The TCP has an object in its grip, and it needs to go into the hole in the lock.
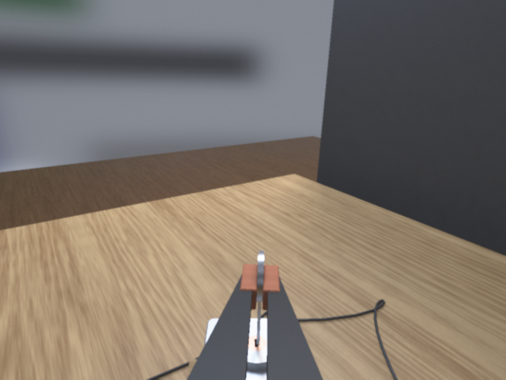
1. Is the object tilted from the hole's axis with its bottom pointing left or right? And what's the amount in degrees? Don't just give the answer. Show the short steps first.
Bottom at (258,344)
50 mm back along its center line: (260,270)
If it were straight, that would be at (260,270)
The difference has a component of 0.3 px left
At about 1.89 px/mm, that's 0.3 / 1.89 = 0.2 mm
Its top leans asin(0.2 / 50) = 0° that way
=> 0 degrees

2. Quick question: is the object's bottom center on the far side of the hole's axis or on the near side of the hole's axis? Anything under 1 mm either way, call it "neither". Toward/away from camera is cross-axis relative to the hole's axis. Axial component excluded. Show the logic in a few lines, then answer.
Bottom at (258,344), hole at (256,342)
Gap along the axis ≈ 1.5 mm
Pushed straight in, it lands at (258,346)
Its miss has a component of 3.2 px to the near side
Scale that way ≈ 1.33 px/mm
Offset = 3.2 / 1.33 = 2.4 mm
=> near side
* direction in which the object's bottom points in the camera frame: [-0.02, 0.94, 0.34]
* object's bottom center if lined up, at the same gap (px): (256,340)
